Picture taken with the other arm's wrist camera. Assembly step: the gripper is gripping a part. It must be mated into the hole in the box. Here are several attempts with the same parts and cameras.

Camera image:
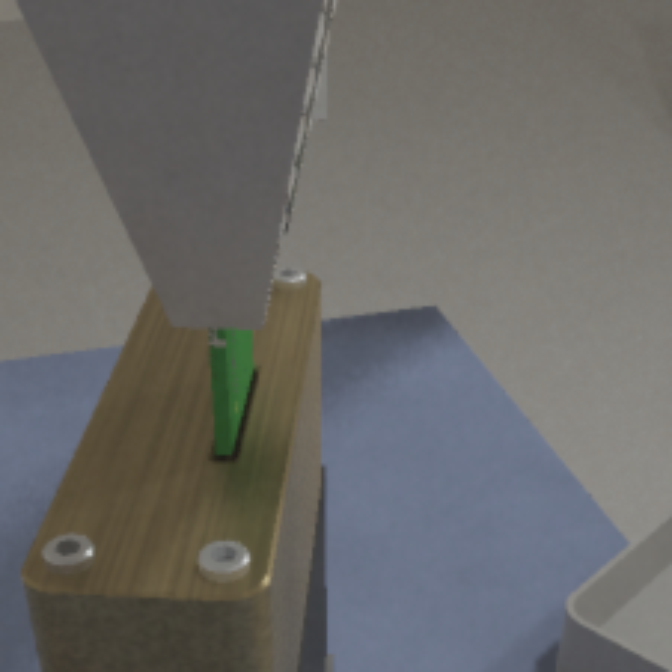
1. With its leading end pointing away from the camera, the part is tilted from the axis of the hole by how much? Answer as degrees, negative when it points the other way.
-0.1
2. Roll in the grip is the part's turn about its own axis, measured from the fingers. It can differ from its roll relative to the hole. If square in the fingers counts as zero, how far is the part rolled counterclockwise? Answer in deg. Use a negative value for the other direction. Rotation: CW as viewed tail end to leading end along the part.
0.0
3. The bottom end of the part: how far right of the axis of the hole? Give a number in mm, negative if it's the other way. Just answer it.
0.0
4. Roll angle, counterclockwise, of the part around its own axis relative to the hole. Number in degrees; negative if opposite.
0.0
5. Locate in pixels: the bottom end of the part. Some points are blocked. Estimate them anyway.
(235, 409)
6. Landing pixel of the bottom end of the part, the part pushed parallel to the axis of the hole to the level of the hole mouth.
(236, 410)
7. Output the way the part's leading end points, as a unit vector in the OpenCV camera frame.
[0.01, 0.82, 0.58]

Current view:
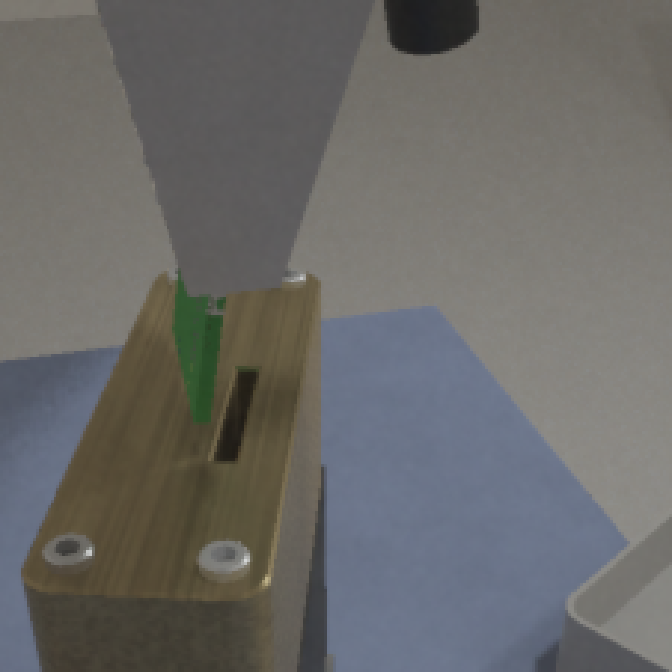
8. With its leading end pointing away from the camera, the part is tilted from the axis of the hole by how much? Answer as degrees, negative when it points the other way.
3.3
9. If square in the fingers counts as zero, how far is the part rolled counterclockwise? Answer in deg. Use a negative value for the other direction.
0.3
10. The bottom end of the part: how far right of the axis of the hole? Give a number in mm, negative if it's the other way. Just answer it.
-6.0
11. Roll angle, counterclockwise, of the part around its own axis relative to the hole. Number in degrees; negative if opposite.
16.9
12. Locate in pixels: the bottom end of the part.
(190, 375)
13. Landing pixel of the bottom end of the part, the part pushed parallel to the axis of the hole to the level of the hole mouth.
(192, 408)
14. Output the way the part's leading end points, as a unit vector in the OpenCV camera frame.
[-0.15, 0.78, 0.61]

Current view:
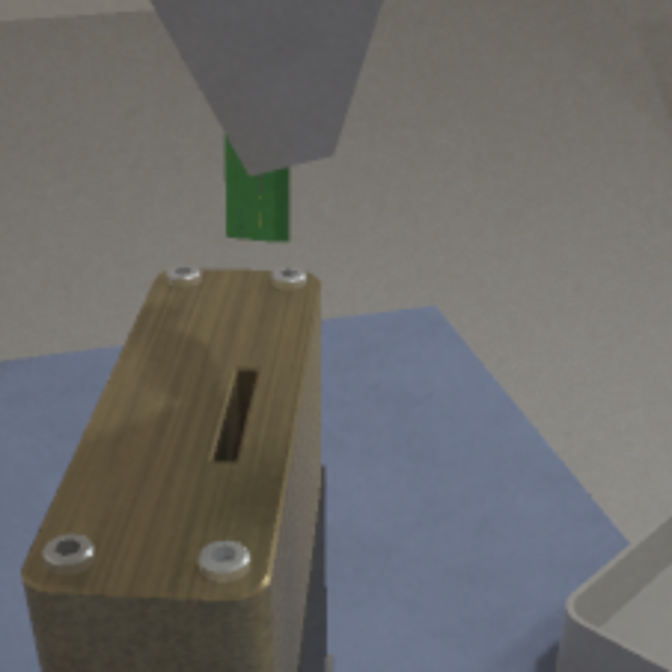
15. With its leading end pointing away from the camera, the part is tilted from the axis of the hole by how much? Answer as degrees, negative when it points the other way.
-20.5
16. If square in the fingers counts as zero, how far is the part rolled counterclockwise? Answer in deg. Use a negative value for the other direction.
2.7
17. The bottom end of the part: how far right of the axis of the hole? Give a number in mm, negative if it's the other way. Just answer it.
3.8
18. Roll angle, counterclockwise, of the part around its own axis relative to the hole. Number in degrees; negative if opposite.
23.7
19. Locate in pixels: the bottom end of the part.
(256, 239)
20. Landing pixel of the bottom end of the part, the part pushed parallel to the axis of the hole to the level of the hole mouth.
(261, 374)
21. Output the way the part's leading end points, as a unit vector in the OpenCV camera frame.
[0.00, 0.97, 0.26]

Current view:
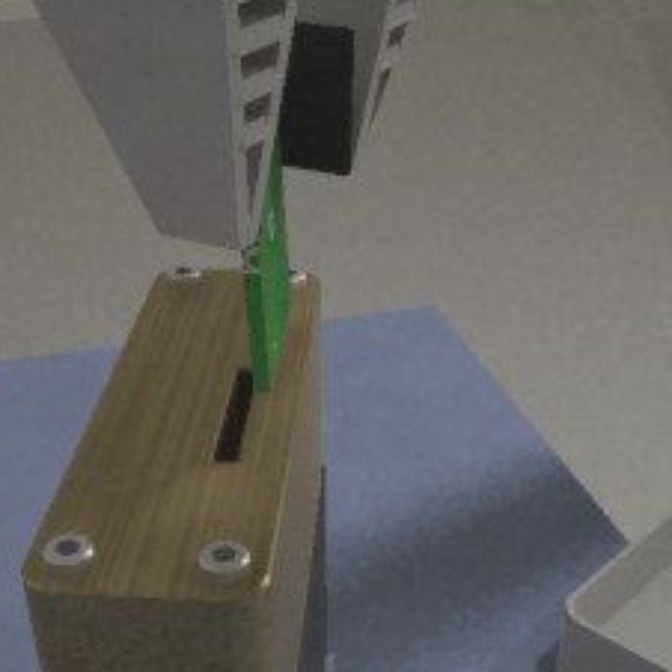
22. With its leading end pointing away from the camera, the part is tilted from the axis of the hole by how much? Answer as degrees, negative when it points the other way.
0.6
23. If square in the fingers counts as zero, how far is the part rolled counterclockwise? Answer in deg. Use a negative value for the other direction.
21.5
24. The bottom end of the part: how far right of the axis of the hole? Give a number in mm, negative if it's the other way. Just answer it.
5.5
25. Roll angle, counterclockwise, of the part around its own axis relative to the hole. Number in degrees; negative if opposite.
-0.9
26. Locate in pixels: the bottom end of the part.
(273, 347)
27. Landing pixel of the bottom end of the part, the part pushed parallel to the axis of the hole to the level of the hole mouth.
(275, 412)
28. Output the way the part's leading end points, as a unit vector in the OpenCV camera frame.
[0.06, 0.81, 0.59]

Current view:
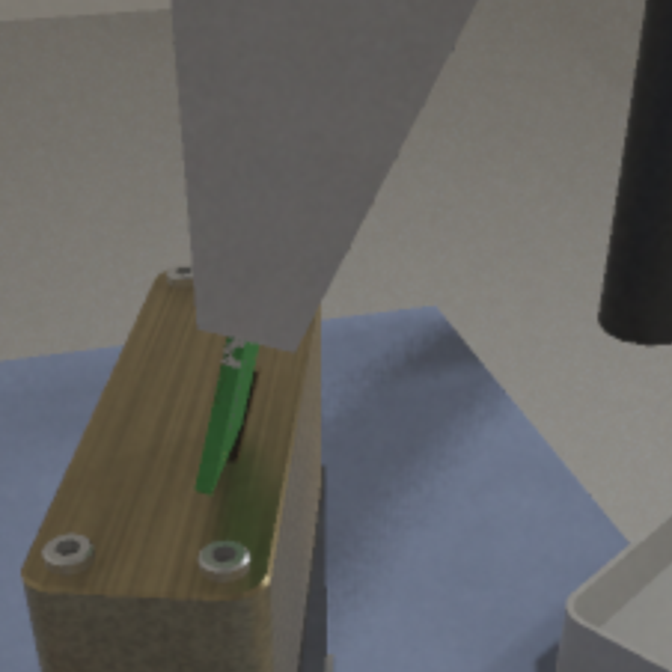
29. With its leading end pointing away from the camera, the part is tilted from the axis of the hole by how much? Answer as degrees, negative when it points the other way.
-9.0
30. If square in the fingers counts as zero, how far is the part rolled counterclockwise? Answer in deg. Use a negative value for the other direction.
-1.9
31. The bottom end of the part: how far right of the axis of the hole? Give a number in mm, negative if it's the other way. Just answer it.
-2.6
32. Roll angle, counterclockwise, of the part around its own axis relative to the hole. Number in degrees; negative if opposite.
-1.9
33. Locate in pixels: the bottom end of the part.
(219, 456)
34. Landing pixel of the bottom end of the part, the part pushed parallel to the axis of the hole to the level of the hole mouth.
(220, 474)
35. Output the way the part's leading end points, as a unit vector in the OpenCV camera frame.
[-0.22, 0.88, 0.42]

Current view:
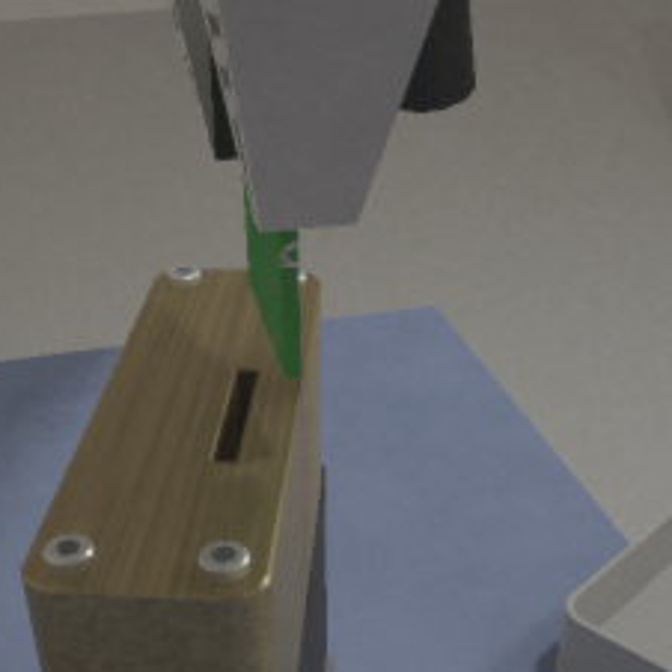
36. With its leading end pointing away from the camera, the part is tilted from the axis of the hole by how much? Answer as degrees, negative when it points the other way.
7.1
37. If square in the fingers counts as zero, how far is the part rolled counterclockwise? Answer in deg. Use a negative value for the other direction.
-0.3
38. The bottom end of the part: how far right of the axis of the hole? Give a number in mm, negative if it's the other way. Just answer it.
5.6
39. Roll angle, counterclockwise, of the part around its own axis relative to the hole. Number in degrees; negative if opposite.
17.8
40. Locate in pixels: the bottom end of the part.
(273, 328)
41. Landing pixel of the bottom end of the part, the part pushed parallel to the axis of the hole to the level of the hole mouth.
(276, 407)
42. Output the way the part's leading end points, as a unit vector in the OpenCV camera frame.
[0.02, 0.74, 0.67]

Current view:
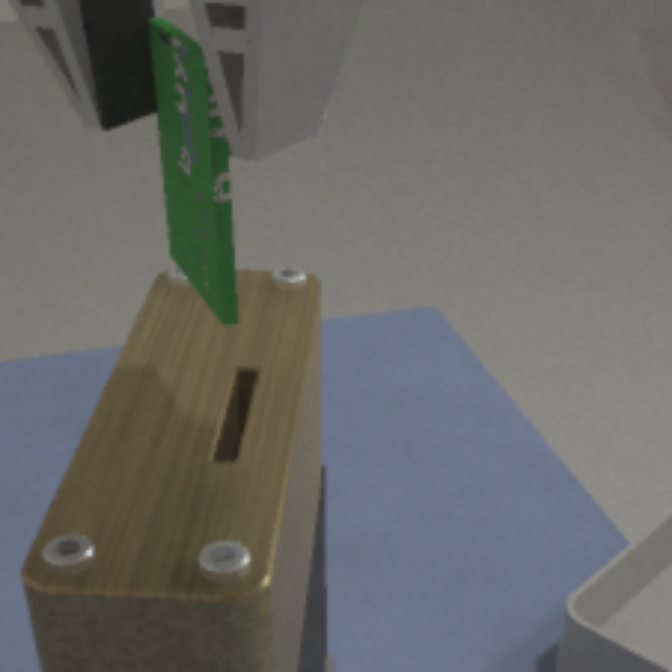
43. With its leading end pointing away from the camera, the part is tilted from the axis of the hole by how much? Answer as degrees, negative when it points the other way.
-0.2
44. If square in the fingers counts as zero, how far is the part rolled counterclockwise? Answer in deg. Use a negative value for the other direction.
-27.1
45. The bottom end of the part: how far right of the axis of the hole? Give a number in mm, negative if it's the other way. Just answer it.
-3.6
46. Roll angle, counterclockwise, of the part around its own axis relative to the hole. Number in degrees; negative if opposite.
26.4
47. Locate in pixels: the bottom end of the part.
(202, 289)
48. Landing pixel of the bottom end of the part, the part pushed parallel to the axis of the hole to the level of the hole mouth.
(210, 397)
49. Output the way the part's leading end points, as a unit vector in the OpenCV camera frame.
[0.03, 0.82, 0.58]

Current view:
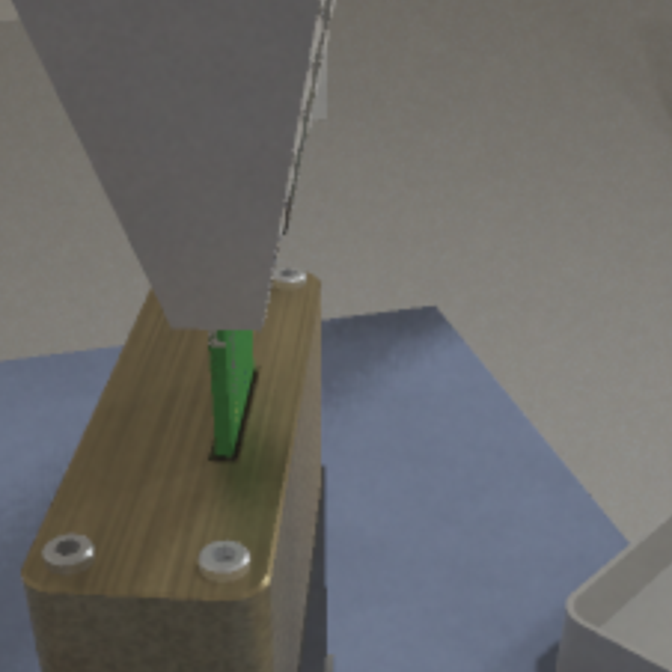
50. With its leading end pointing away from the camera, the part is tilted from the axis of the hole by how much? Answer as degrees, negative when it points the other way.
0.0
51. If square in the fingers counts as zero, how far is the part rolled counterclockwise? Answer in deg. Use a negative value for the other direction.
0.0
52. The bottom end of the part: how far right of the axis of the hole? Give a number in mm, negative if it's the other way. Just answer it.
0.0
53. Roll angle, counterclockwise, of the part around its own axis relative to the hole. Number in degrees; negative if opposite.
0.0
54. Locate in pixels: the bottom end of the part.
(236, 410)
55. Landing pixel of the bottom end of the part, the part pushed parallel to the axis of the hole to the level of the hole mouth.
(236, 411)
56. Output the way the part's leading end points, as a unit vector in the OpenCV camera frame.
[0.02, 0.82, 0.58]
